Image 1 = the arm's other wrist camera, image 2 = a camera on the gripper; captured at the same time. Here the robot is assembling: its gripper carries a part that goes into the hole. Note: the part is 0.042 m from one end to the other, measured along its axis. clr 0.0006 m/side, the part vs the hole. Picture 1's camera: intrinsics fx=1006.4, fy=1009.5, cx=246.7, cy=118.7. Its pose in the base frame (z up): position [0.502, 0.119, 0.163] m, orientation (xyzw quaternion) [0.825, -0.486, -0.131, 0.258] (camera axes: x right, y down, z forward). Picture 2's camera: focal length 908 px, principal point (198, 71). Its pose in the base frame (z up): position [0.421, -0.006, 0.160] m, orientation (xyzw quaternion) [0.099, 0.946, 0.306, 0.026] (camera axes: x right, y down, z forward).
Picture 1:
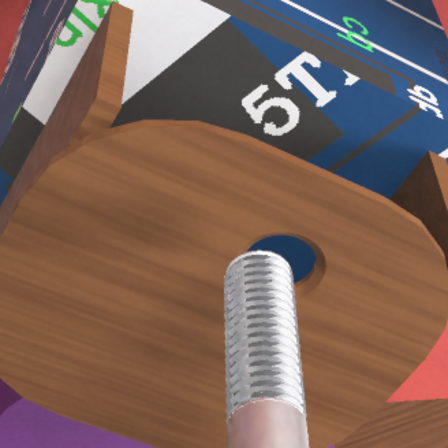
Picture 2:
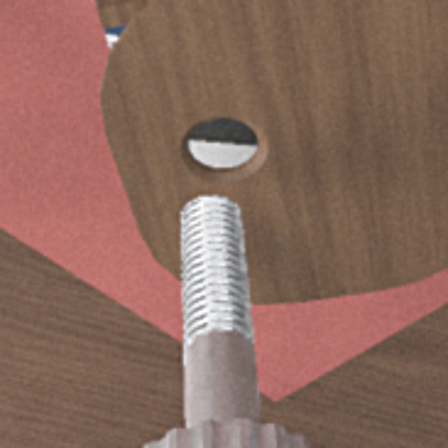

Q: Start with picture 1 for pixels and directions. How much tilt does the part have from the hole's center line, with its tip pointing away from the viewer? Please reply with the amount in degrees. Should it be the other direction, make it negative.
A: -1

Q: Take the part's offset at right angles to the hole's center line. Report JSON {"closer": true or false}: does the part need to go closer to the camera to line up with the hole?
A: {"closer": false}

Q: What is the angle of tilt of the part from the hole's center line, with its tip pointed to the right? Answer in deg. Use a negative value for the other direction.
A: 0

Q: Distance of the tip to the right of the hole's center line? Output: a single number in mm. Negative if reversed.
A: -2.6

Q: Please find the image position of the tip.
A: (258, 273)

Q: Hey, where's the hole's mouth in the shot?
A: (279, 267)

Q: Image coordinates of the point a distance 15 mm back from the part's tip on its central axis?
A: (264, 376)

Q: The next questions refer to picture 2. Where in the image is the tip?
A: (211, 216)

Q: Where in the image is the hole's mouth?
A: (224, 149)

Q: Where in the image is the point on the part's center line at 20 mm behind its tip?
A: (219, 345)

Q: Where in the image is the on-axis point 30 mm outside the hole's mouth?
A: (234, 340)

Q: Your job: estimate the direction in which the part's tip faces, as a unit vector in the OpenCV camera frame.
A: [-0.03, -0.57, 0.82]

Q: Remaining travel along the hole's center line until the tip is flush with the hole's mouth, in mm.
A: 6.5 mm

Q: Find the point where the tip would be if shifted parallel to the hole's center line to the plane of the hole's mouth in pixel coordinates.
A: (209, 181)

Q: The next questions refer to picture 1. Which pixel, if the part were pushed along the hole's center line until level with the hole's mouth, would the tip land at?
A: (255, 237)
